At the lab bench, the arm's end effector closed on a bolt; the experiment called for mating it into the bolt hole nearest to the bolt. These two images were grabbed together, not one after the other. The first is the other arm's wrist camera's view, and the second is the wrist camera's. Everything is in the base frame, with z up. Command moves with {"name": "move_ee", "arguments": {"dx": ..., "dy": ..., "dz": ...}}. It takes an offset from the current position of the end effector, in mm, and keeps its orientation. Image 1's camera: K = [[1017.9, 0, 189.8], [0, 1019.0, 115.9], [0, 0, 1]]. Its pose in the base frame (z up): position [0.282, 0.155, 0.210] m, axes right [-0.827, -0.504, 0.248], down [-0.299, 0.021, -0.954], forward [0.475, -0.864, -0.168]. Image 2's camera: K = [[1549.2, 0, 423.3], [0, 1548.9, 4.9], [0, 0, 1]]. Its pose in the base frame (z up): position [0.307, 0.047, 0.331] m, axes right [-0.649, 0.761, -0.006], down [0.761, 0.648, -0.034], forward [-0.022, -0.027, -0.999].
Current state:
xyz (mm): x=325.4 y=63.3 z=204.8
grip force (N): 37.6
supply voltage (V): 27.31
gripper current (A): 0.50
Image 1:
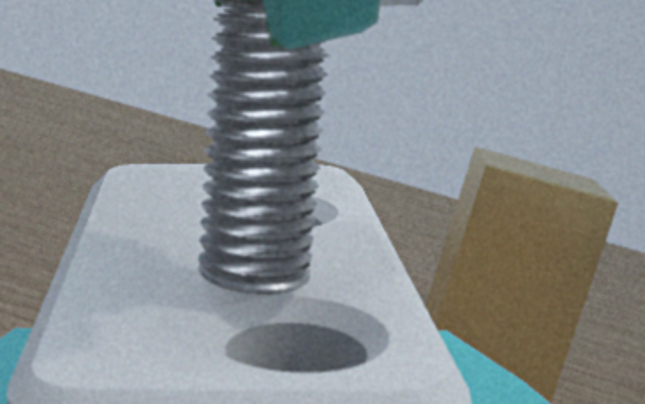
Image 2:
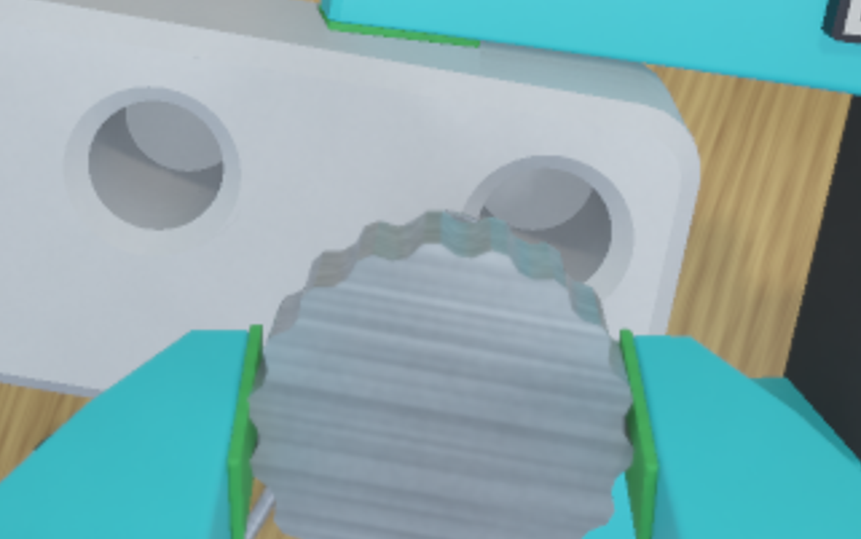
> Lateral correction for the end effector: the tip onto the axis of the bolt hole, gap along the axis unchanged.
{"name": "move_ee", "arguments": {"dx": -7.9, "dy": 6.2, "dz": 0.6}}
